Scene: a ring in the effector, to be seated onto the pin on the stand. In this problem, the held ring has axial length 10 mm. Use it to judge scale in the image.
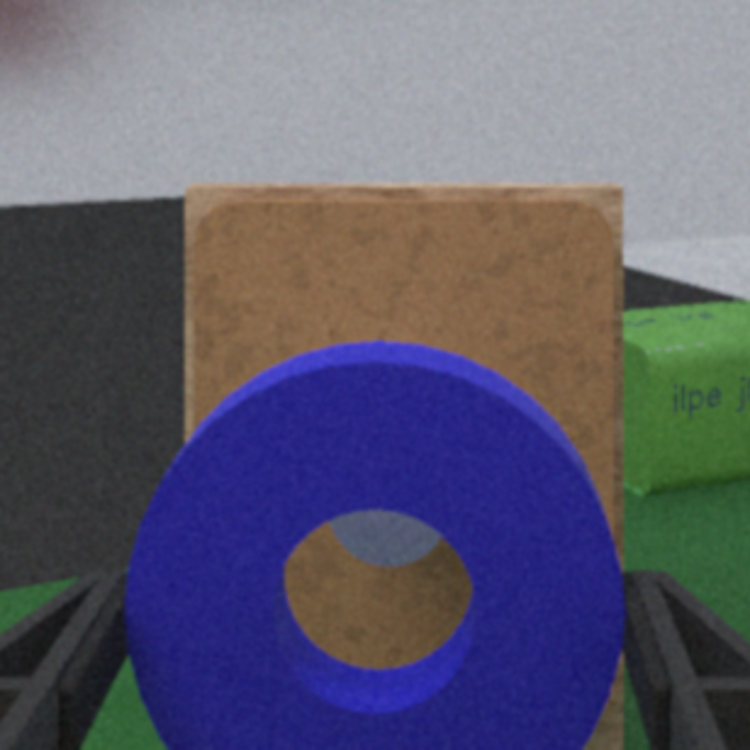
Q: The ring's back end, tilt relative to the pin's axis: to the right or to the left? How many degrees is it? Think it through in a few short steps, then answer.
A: Leading end at (379, 574)
10 mm back along its center line: (374, 611)
If it were straight, that would be at (374, 611)
The difference has a component of 0.1 px to the left
At about 9.5 px/mm, that's 0.1 / 9.5 = 0.0 mm
Its back end leans asin(0.0 / 10) = 0° that way
So: 0°
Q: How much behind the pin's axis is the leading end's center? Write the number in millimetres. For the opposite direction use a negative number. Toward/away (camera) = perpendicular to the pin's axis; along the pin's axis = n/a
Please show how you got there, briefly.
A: Leading end at (379, 574), pin at (388, 504)
Gap along the axis ≈ 27.0 mm
Pushed straight on, it lands at (388, 494)
Its miss has a component of 9.3 px toward the viewer
Scale that way ≈ 7.6 px/mm
Offset = 9.3 / 7.6 = 1.2 mm
So: -1.2
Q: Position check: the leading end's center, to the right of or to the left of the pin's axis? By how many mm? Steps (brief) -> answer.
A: Leading end at (379, 574), pin at (388, 504)
Gap along the axis ≈ 27.0 mm
Pushed straight on, it lands at (388, 494)
Its miss has a component of 1.2 px to the left
Scale that way ≈ 7.6 px/mm
Offset = 1.2 / 7.6 = 0.2 mm
So: 0.2 mm left
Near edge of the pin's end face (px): (396, 442)
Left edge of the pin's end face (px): (327, 496)
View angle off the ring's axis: 21°
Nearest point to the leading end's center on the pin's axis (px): (379, 585)
